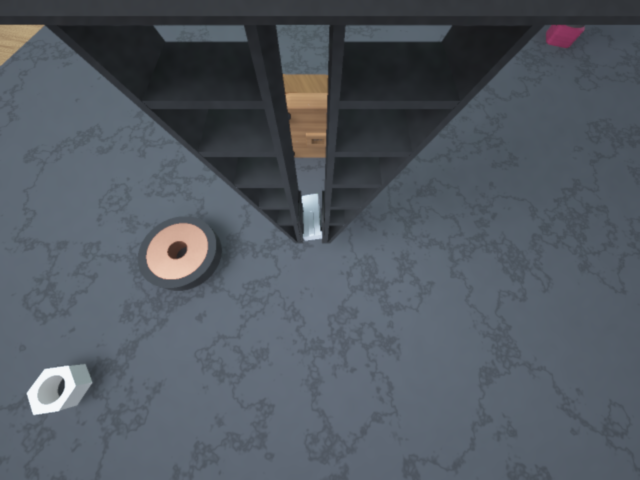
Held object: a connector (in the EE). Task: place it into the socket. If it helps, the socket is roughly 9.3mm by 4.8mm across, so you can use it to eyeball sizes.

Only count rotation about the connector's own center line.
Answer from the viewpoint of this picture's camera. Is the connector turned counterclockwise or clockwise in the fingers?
Counterclockwise

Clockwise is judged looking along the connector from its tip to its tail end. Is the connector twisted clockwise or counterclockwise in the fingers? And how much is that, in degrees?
Clockwise, 12 degrees
